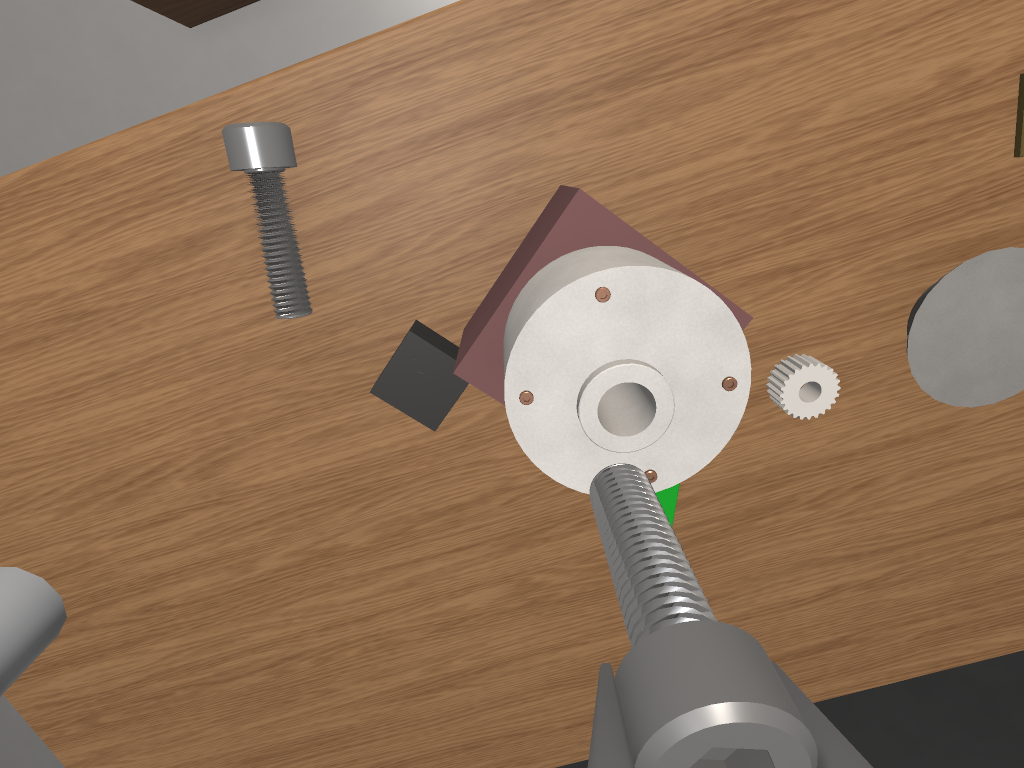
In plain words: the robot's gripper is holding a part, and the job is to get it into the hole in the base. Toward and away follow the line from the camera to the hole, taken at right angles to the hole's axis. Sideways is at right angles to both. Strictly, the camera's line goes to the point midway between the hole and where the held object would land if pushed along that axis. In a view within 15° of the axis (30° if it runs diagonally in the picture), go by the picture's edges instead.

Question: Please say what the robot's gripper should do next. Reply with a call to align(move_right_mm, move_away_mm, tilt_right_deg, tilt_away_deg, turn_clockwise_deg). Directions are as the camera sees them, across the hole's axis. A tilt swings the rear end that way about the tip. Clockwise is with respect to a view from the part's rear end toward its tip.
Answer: align(12.9, -13.7, 0, 0, 0)
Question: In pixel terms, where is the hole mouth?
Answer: (626, 409)
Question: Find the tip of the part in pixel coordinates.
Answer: (619, 489)
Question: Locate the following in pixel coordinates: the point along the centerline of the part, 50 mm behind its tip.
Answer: (660, 598)
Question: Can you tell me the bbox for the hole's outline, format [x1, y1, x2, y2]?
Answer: [597, 382, 656, 436]
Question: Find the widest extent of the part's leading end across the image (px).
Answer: 57 px
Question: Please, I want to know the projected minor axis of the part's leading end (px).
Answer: 49 px
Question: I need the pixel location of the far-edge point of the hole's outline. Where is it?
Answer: (637, 434)
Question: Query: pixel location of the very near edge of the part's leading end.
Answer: (608, 466)
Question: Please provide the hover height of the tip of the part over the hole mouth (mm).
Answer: 22.6 mm
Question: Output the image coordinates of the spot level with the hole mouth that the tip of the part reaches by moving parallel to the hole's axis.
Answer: (607, 456)
